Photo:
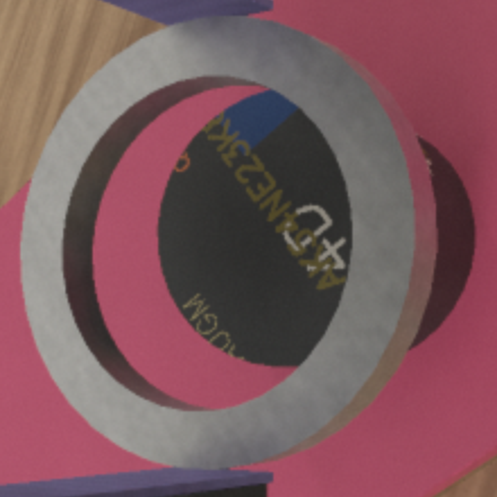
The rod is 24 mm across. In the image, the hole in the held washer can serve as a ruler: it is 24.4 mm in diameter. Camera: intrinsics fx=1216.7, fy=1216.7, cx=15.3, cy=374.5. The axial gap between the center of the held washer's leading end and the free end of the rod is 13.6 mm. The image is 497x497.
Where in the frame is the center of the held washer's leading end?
[223, 248]

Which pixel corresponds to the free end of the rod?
[283, 226]

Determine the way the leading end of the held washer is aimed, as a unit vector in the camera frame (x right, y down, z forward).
[0.64, -0.01, 0.77]

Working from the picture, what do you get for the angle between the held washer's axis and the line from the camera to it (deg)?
30

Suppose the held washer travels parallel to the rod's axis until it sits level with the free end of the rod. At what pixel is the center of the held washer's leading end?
[288, 262]

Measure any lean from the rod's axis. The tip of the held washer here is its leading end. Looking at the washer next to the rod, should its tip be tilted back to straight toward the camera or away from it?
Its tip should be tilted back away from the camera.

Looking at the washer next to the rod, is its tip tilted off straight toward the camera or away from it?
Its tip is tilted off toward the camera.

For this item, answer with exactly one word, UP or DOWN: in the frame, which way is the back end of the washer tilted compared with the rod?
DOWN

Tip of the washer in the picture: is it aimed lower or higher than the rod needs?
higher

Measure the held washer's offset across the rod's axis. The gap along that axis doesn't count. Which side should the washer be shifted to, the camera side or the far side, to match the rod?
The far side, 1 mm.
